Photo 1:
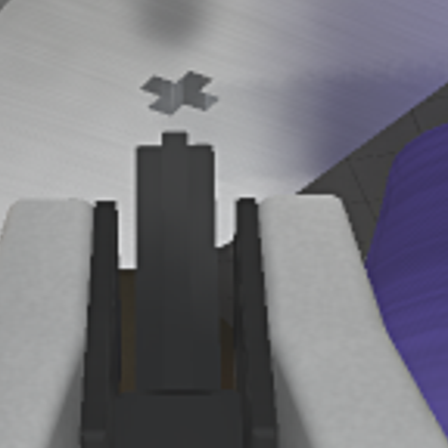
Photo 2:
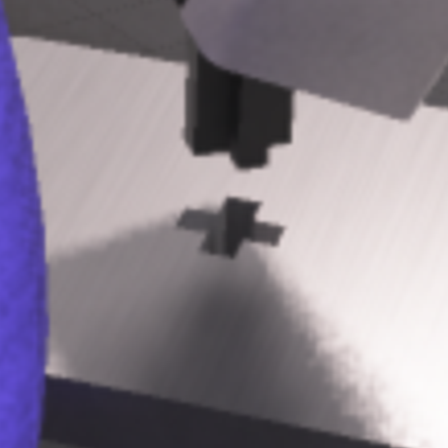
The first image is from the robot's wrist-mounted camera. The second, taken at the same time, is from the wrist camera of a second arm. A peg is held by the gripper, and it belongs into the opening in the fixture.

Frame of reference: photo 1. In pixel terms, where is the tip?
(174, 149)
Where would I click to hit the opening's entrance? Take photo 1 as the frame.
(180, 93)
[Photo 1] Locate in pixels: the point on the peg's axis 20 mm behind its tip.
(177, 320)
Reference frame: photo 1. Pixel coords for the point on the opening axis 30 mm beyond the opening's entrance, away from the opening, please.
(184, 346)
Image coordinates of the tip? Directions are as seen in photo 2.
(237, 145)
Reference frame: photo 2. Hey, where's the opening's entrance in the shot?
(230, 226)
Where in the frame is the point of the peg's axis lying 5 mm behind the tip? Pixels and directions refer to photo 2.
(240, 91)
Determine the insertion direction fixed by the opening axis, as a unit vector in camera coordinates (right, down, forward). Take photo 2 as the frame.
[0.00, 0.78, 0.63]
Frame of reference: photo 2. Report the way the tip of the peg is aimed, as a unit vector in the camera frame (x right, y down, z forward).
[-0.01, 0.78, 0.63]
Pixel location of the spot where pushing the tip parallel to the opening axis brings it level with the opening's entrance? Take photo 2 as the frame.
(232, 221)
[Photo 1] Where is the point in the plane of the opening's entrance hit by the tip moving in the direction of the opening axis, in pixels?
(174, 91)
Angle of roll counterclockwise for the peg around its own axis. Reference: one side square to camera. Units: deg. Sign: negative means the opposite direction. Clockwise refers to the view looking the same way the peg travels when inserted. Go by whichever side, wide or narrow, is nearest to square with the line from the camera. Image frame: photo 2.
19.1
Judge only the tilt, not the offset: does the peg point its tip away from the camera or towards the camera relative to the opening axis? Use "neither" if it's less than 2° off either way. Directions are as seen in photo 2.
neither
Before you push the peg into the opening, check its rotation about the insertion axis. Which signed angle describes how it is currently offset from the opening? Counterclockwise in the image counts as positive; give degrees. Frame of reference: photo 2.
+32.8°
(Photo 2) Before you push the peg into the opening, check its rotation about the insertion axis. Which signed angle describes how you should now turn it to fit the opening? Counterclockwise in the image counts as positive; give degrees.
-32.8°
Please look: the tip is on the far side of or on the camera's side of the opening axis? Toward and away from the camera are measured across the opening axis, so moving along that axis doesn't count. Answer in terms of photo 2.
far side
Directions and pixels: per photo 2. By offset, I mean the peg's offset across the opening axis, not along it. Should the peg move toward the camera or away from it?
toward
